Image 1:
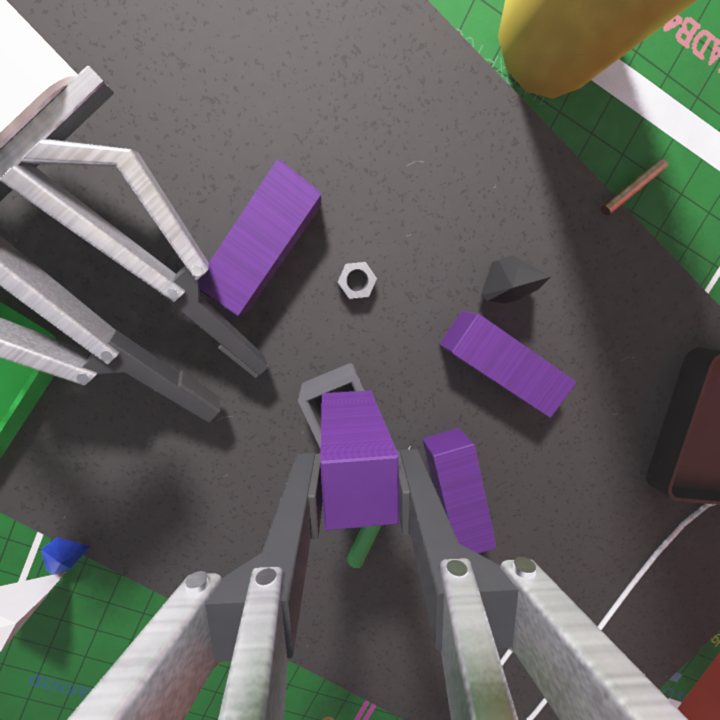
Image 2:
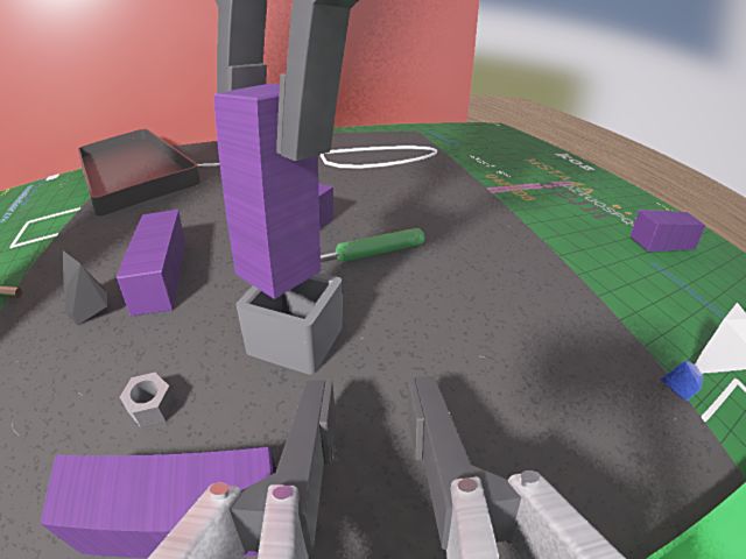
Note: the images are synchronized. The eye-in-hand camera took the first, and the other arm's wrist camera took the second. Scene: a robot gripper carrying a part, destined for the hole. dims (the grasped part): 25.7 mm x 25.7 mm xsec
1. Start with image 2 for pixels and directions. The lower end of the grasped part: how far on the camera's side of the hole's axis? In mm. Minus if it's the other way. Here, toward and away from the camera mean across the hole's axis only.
-2
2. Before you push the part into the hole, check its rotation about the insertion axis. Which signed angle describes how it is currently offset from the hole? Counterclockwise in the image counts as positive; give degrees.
-20°
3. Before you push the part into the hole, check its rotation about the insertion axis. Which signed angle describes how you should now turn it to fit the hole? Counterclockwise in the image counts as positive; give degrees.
+20°
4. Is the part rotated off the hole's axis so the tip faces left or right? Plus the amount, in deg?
0°
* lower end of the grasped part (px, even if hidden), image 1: (347, 414)
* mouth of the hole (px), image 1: (338, 413)
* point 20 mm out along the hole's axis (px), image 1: (340, 427)
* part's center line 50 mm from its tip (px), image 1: (355, 458)
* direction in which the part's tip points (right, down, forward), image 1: [-0.09, -0.21, 0.97]
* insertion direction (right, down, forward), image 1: [-0.09, -0.21, 0.97]
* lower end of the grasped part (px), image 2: (278, 274)
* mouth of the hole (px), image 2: (290, 291)
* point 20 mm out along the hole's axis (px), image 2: (286, 251)
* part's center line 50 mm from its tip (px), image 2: (268, 159)
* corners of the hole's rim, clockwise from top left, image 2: (278, 269), (329, 281), (304, 317), (248, 302)
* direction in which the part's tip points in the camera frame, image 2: [-0.04, 0.82, 0.57]
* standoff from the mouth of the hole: 8 mm
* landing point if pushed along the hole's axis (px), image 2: (279, 289)
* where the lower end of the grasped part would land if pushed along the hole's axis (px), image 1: (346, 409)
